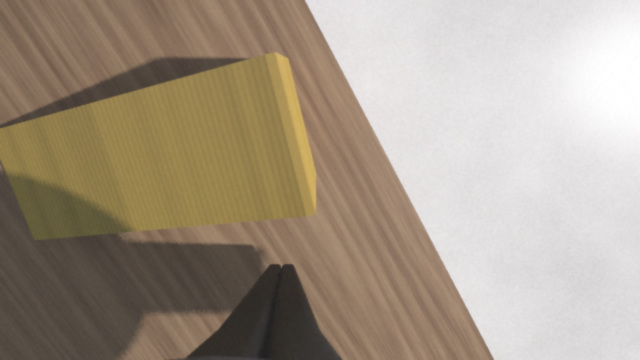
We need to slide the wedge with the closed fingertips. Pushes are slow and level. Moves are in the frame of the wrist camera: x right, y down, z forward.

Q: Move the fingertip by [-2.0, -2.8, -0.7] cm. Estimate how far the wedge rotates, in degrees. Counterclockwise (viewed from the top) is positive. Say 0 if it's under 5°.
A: 0
